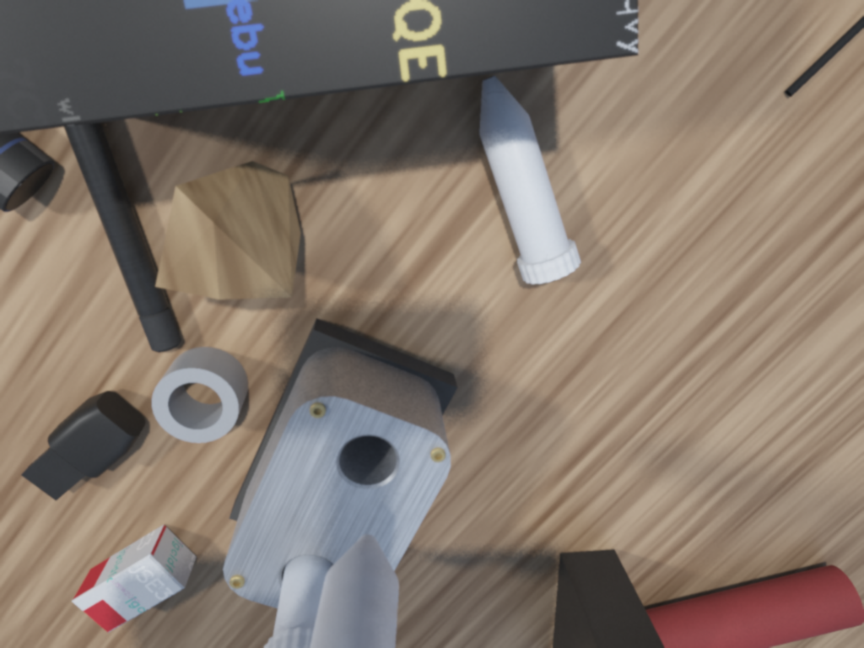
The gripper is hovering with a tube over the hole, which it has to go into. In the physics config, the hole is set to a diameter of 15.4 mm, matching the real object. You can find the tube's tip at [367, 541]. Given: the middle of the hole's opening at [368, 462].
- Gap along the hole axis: 38.3 mm
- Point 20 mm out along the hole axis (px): [367, 509]

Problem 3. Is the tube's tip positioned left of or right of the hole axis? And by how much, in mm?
0.2 mm right

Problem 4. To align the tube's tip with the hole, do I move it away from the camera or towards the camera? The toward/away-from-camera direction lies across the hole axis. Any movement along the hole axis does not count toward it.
Away
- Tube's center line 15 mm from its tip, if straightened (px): [367, 595]
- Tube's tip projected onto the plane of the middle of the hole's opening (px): [368, 443]
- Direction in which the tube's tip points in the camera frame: [0.00, -0.35, 0.94]
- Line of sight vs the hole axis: 33°

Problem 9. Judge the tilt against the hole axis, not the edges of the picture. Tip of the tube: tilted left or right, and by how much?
Right by 5°
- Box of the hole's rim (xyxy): [338, 437, 397, 486]
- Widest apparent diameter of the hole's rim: 58 px
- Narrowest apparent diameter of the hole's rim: 49 px
